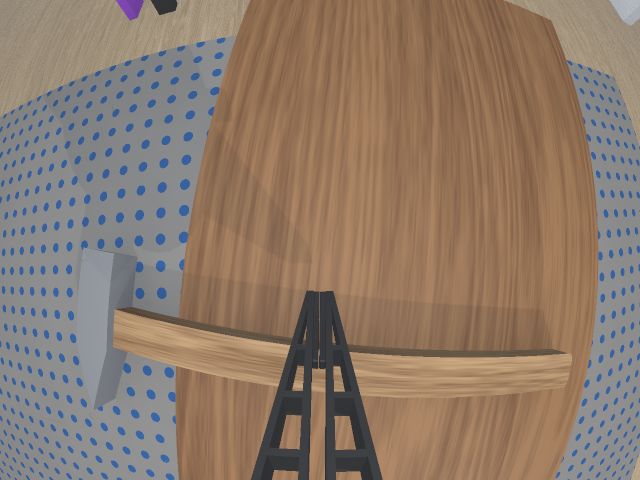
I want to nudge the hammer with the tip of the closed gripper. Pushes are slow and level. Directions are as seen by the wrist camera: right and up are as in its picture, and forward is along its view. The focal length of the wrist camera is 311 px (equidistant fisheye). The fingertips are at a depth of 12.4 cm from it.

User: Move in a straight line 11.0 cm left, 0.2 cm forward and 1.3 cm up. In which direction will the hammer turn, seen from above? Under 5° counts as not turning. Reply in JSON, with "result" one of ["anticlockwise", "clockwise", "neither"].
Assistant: {"result": "anticlockwise"}

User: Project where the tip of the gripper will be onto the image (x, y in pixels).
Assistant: (97, 258)
